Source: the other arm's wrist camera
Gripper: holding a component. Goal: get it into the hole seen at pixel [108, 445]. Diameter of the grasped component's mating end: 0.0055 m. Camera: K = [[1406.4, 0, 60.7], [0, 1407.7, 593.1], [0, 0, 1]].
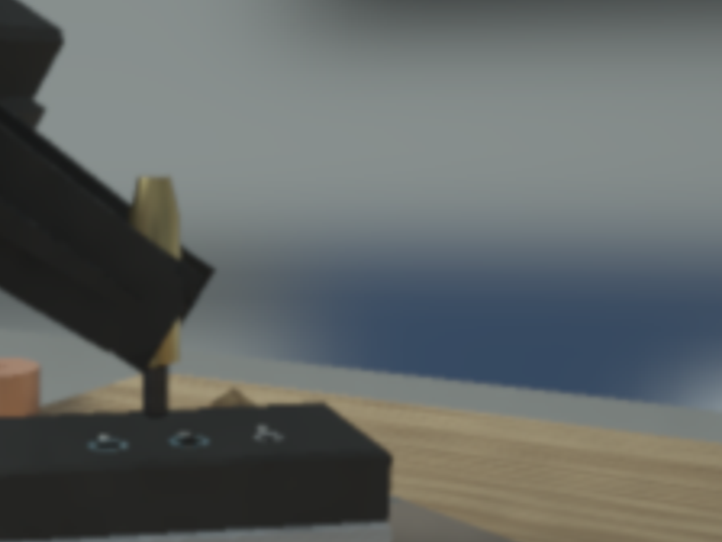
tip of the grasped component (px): (155, 415)
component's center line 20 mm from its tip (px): (155, 314)
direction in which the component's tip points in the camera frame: [0.03, 0.94, 0.35]
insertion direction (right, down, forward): [0.02, 0.94, 0.35]
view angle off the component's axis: 77°
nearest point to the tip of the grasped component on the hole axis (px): (107, 409)
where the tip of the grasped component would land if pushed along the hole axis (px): (155, 451)

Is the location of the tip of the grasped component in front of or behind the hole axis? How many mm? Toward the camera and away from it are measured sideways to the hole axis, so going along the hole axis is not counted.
Unclear from this view: somewhere between 10.0 mm in front and 2.0 mm behind. I'd look again from closer, or from another side.
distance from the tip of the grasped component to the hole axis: 11.0 mm
